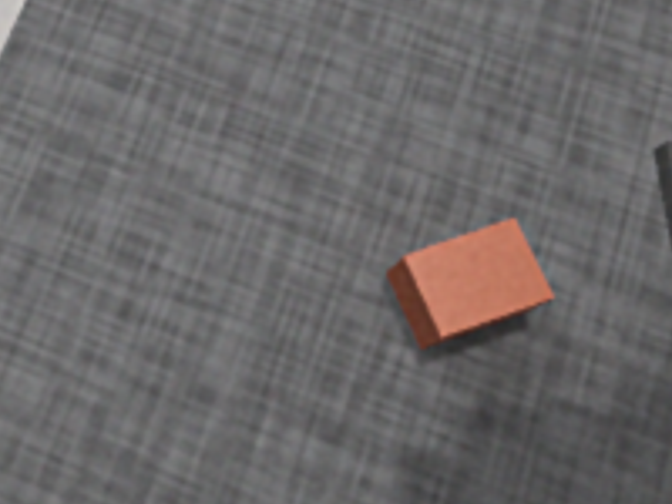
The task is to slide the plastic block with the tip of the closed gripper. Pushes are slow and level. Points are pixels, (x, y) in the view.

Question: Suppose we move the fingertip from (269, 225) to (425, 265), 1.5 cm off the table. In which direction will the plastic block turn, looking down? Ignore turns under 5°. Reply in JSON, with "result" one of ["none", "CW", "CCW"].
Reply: {"result": "none"}
